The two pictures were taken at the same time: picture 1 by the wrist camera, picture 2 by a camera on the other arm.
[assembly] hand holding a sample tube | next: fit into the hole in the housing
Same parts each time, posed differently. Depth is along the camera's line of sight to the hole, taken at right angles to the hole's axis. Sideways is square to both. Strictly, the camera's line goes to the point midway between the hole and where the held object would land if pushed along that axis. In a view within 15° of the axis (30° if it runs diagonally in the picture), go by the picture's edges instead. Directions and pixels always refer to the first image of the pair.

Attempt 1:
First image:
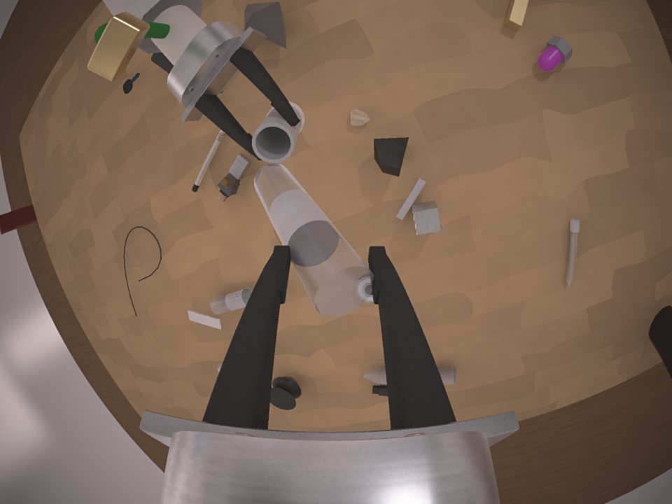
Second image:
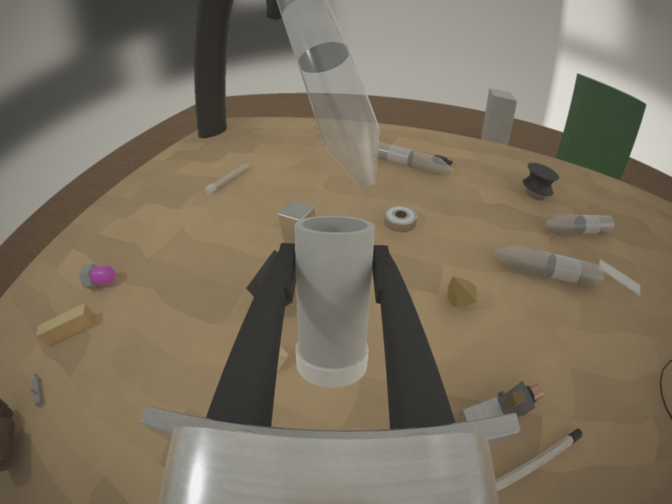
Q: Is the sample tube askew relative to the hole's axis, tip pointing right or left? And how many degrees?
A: left, 19°
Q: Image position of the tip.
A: [265, 169]

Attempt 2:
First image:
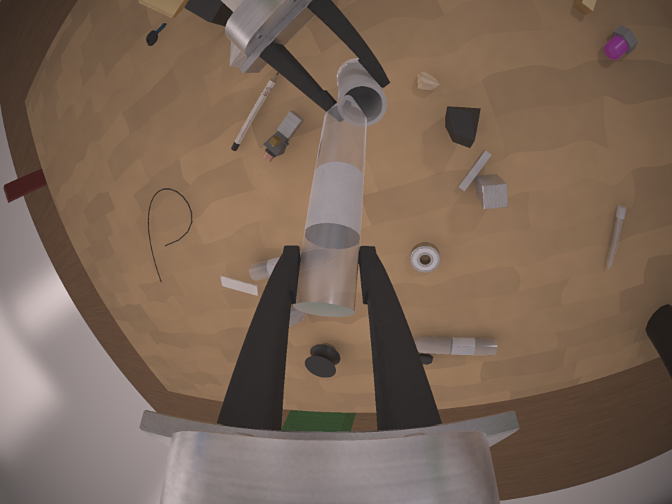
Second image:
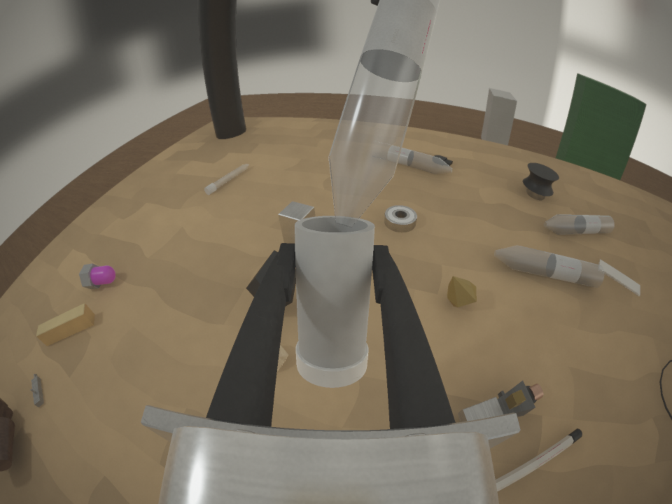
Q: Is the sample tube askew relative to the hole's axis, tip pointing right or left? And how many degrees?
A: right, 6°
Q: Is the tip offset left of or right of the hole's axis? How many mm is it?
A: left, 8.5 mm
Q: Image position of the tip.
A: [348, 98]
